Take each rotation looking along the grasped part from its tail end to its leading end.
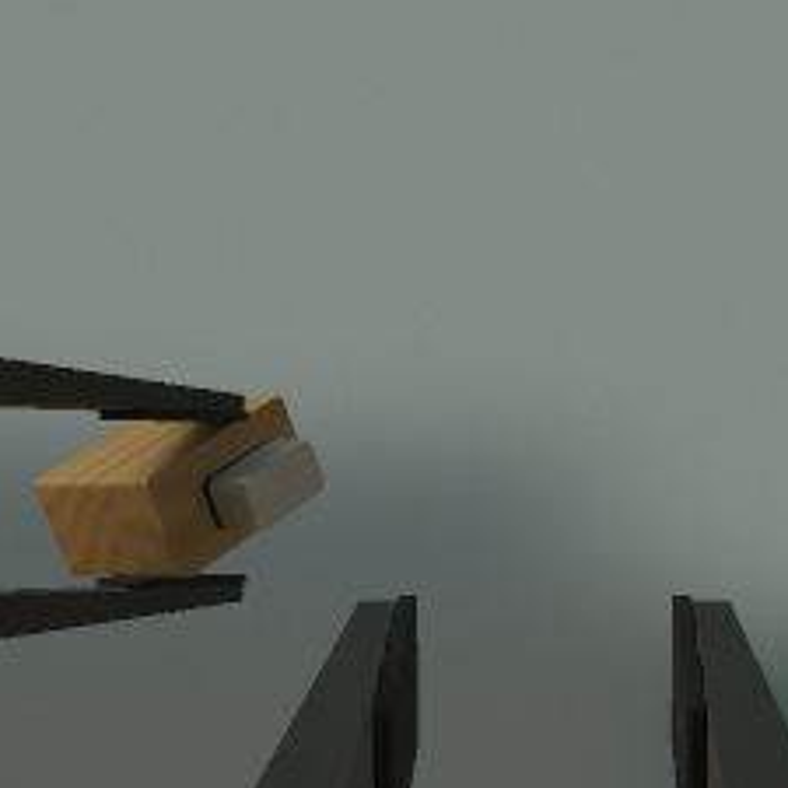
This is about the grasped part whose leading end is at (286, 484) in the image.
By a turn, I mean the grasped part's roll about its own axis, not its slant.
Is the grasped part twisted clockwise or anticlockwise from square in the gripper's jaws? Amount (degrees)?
27° clockwise
